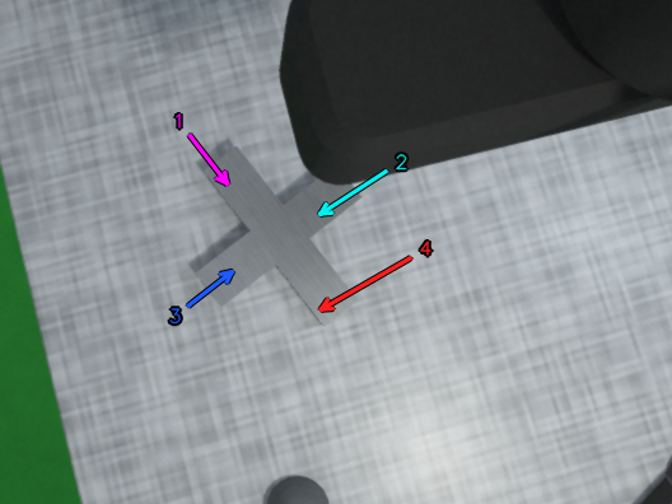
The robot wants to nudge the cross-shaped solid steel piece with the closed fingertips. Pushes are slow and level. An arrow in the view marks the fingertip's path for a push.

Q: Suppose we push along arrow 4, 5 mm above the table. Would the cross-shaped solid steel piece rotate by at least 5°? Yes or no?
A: Yes
